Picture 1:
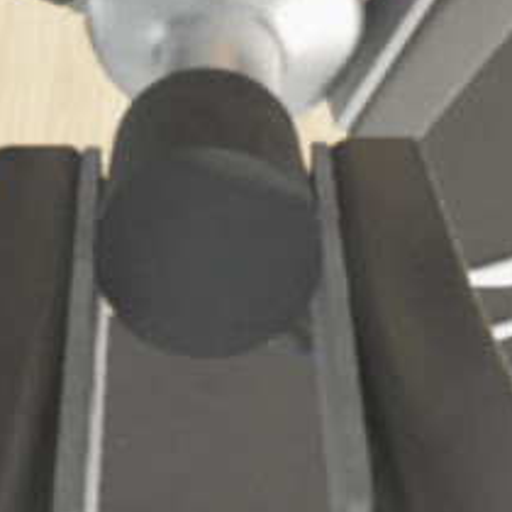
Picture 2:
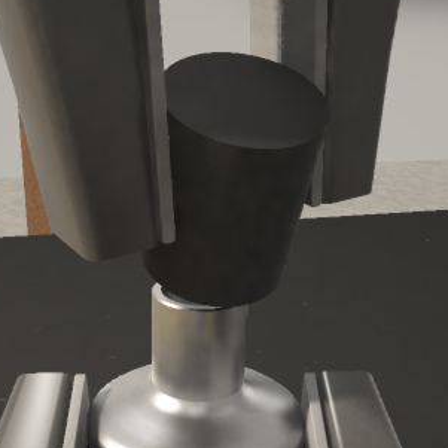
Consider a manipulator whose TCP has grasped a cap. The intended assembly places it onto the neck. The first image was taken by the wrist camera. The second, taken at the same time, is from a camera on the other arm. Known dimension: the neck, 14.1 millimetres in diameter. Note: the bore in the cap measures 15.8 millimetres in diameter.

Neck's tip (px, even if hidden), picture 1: (211, 141)
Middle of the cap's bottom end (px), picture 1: (206, 158)
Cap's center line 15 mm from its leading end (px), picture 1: (207, 213)
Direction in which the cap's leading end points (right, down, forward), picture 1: [-0.03, -0.35, 0.94]
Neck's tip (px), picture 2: (200, 289)
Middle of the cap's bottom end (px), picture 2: (213, 256)
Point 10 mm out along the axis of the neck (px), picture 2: (203, 222)
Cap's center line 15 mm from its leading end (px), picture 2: (231, 166)
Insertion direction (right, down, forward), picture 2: [-0.04, 0.88, 0.47]
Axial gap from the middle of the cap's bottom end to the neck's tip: 5.9 mm
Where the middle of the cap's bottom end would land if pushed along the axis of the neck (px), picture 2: (211, 296)
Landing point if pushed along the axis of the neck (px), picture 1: (210, 121)

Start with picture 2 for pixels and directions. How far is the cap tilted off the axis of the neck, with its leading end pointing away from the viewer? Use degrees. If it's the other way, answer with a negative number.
21

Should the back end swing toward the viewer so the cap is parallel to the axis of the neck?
No

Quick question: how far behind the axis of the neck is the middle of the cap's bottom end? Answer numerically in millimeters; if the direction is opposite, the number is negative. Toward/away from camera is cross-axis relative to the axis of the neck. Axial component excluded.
-2.3

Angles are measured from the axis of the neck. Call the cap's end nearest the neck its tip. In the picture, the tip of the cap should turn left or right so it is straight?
right

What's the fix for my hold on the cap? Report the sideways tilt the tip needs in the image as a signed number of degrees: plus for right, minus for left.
7°

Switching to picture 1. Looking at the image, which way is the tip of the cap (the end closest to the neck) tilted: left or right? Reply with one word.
left
